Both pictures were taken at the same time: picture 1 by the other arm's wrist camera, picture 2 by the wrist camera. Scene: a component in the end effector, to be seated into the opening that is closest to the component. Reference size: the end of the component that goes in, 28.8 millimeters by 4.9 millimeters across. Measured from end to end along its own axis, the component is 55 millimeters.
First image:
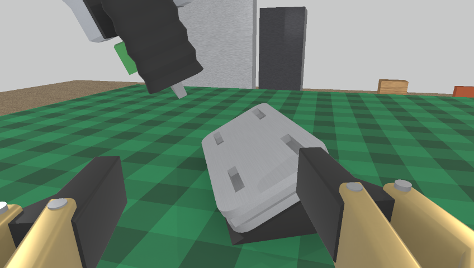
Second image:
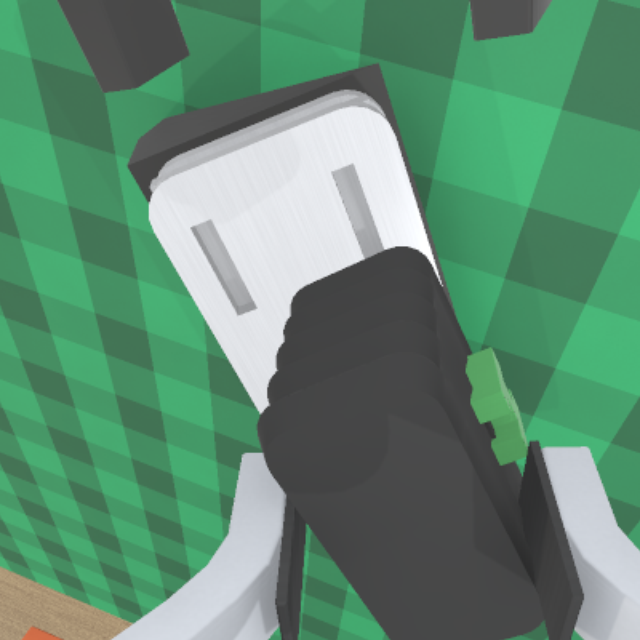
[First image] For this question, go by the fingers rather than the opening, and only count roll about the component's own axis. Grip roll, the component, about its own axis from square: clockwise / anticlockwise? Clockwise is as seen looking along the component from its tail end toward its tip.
Anticlockwise
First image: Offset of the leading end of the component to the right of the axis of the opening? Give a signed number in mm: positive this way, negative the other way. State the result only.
0
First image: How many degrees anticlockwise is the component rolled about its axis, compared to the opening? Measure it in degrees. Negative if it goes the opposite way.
7
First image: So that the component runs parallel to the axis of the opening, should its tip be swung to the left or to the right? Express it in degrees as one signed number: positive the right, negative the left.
7
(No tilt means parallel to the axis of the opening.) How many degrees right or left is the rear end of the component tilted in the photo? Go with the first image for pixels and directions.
7° right.
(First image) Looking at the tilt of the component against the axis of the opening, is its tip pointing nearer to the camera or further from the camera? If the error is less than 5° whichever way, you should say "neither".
Further
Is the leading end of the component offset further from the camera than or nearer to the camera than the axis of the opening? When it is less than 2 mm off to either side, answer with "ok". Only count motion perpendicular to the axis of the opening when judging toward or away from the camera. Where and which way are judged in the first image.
Further
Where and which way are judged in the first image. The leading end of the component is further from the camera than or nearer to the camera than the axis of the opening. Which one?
Further
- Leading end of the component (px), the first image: (178, 91)
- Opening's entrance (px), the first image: (235, 178)
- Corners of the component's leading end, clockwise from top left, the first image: (171, 88), (178, 85), (187, 95), (179, 98)
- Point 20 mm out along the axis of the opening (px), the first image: (219, 153)
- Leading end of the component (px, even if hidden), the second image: (409, 360)
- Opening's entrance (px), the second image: (360, 217)
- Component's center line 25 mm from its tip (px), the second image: (412, 428)
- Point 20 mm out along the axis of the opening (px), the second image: (370, 248)
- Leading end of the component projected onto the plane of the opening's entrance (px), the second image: (371, 240)
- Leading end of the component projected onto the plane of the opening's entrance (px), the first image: (232, 173)
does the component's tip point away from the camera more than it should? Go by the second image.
yes
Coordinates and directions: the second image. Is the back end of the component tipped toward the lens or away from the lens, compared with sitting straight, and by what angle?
Toward the lens, 6°
